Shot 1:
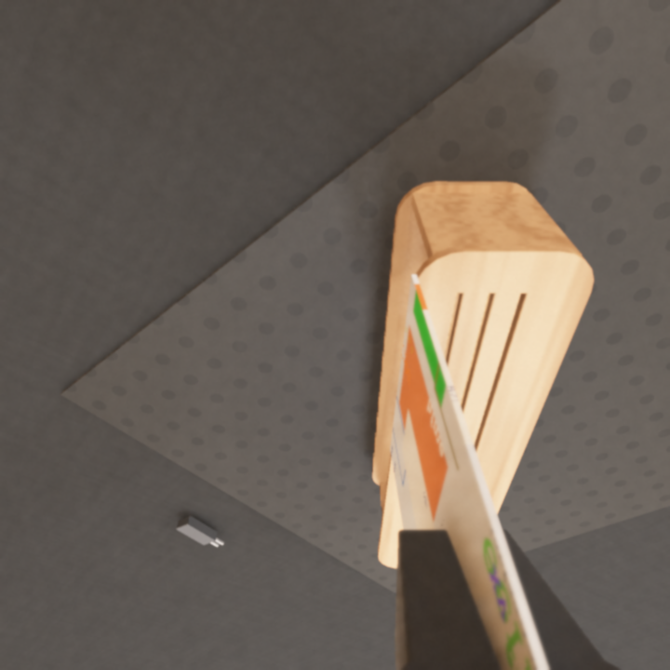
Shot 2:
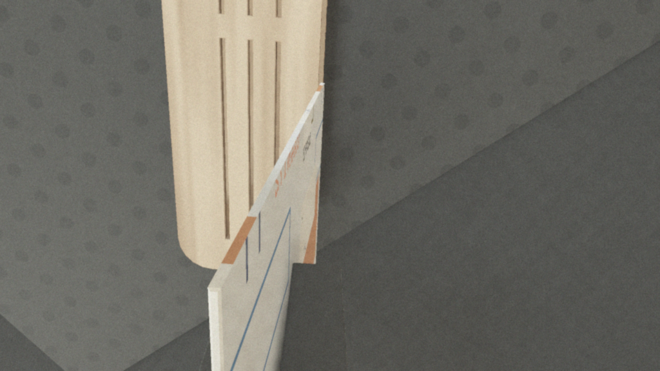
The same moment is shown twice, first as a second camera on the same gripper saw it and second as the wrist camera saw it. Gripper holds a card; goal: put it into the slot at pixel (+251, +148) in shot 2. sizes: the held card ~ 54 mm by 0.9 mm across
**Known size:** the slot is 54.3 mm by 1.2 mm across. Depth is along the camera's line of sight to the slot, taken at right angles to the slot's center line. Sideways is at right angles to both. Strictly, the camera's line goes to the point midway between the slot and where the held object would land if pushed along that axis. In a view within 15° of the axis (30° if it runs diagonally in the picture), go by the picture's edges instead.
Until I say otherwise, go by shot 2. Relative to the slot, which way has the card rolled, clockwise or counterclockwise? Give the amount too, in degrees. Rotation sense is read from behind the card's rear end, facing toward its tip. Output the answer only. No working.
0 deg

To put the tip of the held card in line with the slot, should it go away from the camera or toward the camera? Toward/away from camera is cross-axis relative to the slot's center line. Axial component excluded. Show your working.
Shot 2: tip at (317, 188), slot at (251, 148)
Shot 1: tip at (400, 375), slot at (468, 384)
Let g be the gap along the axis, d the offset away from shot 2's camera, and s the offset to the right in shot 2
s ≈ 19.5 mm
In shot 2 it looks -0.1 mm out along the axis: 0.35 g + 0.91 d - 0.21 s = -0.1
In shot 1 it looks -6.0 mm out along the axis: 0.74 g - 0.53 d - 0.43 s = -6.0
Solving: g = 5.0 mm, d = 2.5 mm
Answer: toward

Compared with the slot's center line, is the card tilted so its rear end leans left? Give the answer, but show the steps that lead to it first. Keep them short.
Tip at (317, 188)
50 mm back along its center line: (287, 305)
If it were straight, that would be at (301, 307)
The difference has a component of 13.1 px left
At about 6.28 px/mm, that's 13.1 / 6.28 = 2.1 mm
Its rear end leans asin(2.1 / 50) = 2° that way, so its tip points right
Answer: yes

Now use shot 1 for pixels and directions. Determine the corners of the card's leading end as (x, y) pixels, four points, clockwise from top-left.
(410, 280), (415, 279), (393, 445), (390, 445)

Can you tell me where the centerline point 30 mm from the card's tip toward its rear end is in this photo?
(426, 493)

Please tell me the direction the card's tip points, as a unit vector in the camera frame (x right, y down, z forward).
[-0.04, -0.63, 0.77]

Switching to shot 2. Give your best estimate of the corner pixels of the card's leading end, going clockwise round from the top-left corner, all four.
(320, 88), (324, 88), (315, 275), (311, 274)

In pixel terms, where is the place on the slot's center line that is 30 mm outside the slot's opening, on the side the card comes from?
(223, 192)

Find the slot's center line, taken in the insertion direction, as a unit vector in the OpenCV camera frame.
[0.03, -0.37, 0.93]

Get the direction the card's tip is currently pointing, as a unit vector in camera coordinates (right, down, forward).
[0.07, -0.36, 0.93]

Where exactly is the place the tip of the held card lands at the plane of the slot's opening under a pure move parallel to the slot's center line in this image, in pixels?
(318, 181)

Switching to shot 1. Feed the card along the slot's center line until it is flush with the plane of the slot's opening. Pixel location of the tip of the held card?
(398, 360)

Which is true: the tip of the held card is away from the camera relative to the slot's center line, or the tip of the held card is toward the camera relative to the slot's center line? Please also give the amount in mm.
toward, 13.1 mm

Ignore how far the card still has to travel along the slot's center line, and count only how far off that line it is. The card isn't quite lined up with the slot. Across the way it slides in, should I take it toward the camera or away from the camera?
away

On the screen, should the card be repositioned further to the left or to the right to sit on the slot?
It should be repositioned further to the right.

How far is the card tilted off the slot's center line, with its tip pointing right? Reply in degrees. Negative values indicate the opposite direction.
-2

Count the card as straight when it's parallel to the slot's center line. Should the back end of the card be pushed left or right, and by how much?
Left, 2°
